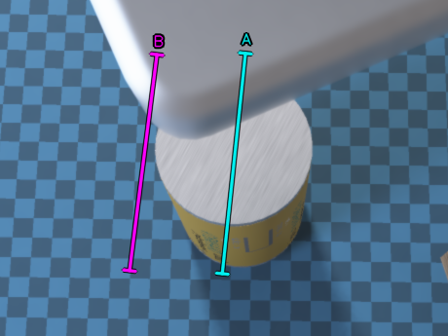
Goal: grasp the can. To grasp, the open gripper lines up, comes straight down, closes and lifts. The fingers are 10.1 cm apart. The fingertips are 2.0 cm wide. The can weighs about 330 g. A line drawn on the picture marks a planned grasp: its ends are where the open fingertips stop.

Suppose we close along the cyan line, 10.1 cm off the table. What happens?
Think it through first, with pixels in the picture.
Open fingertips: [222, 273] and [245, 53]
Way in: clear.
The fingers overlap it by 2.1 cm from their tips.
Width at the pads: 6.5 cm
Once gripped, the pads press on it head-on.
Weight: about 330 g
Center of mass: [238, 181], 0.0 cm horizontally from the middle of where it's gripped
The pads can hold that.
Answer: It's held firmly, and lifts cleanly.
